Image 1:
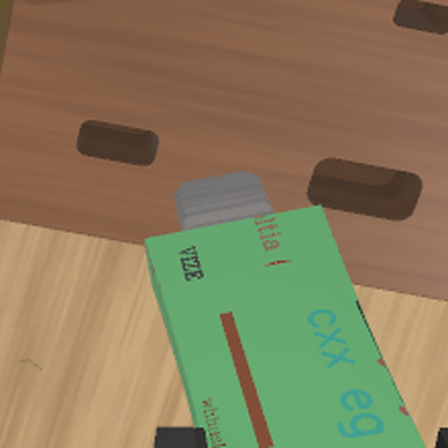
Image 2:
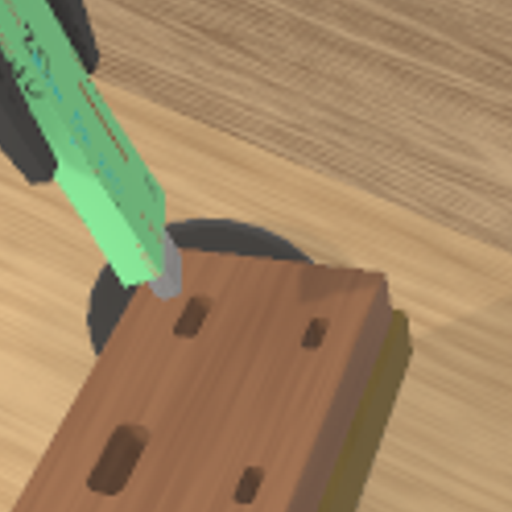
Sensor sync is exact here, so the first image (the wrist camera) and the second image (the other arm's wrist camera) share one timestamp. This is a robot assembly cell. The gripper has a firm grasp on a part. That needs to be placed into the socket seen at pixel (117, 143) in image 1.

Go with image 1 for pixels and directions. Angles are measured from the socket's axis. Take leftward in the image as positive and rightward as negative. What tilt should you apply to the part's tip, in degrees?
-4°

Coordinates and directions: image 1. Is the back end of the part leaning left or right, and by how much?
Right, 4°

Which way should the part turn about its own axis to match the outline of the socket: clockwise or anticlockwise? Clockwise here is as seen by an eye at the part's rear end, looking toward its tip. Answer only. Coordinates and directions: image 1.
Clockwise

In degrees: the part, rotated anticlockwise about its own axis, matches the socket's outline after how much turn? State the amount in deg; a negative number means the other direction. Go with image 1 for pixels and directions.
-22

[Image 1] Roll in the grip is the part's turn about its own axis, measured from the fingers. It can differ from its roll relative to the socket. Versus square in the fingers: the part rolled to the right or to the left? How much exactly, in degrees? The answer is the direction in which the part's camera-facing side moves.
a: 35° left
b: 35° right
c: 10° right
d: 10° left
d

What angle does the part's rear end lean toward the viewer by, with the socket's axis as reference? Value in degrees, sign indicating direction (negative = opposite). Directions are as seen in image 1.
-8

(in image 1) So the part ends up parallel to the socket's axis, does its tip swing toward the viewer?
No

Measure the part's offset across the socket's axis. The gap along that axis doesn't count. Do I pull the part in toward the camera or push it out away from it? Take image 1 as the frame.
Push it out away from the camera, 2.5 mm.

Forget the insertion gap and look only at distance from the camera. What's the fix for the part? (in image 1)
Move it away from the camera.
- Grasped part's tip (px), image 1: (215, 189)
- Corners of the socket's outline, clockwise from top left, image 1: (82, 117), (161, 132), (152, 168), (74, 153)
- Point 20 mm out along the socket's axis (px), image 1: (120, 197)
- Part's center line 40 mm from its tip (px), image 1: (285, 391)
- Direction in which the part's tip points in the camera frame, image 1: [-0.07, -0.51, 0.86]
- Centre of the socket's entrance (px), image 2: (193, 316)
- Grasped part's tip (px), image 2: (171, 279)
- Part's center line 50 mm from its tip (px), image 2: (59, 107)
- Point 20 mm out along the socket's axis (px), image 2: (171, 256)
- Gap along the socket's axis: 26.3 mm
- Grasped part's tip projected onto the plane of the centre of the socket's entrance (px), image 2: (201, 358)
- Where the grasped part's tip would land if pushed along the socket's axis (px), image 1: (199, 118)

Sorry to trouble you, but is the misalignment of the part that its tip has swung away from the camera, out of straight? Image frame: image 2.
Yes

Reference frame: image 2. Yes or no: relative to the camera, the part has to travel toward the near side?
No

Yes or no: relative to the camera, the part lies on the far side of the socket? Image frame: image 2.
No
